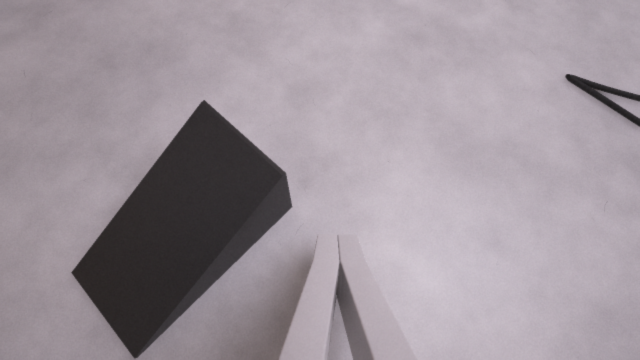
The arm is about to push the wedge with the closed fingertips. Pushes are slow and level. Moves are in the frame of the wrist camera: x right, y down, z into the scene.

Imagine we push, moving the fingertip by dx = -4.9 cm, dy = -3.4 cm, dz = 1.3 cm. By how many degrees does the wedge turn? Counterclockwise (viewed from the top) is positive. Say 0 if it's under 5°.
25
